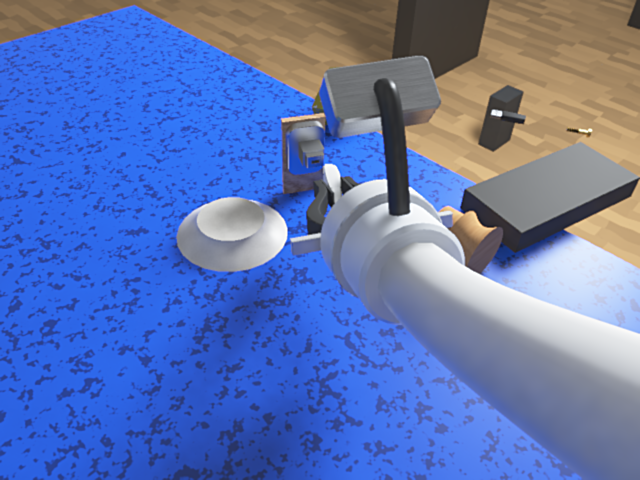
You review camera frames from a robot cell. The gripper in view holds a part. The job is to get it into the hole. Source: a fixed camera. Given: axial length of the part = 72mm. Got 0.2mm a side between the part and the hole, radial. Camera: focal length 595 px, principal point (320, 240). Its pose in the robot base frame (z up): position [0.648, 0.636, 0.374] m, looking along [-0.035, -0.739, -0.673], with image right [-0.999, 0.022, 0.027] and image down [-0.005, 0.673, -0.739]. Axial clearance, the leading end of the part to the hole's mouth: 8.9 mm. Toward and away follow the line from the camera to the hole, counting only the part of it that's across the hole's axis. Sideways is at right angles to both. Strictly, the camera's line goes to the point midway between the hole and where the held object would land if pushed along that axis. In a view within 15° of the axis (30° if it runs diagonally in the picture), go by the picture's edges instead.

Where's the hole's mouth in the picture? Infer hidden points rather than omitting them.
(315, 161)
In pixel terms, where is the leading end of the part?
(328, 165)
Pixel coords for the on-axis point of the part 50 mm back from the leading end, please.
(336, 200)
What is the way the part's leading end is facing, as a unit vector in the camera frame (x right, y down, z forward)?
[-0.13, -0.69, 0.71]
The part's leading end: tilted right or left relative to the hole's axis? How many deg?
Right, 8.7°
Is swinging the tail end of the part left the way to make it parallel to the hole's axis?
No
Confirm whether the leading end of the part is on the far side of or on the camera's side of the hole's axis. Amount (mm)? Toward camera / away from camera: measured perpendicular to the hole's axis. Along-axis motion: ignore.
Far side, 3.8 mm
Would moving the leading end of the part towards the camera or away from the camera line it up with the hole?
Towards
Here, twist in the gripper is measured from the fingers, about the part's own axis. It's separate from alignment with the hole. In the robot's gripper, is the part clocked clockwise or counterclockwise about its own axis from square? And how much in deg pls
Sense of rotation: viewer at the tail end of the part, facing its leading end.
Unclear from this view: somewhere between 26.0° clockwise and 15.0° counterclockwise. A closer look or another angle would help.
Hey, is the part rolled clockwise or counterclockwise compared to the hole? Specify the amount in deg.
Unclear from this view: somewhere between 14.0° clockwise and 26.0° counterclockwise. I'd look again from closer, or from another side.
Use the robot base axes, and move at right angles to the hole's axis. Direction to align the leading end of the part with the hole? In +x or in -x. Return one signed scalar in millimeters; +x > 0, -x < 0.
9.5
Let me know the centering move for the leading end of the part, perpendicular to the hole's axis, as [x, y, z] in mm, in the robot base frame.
[9.5, 2.6, -0.1]
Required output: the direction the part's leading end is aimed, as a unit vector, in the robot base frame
[0.11, -0.99, 0.02]
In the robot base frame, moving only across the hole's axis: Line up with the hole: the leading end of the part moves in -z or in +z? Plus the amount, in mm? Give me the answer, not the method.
-z, 0.1 mm
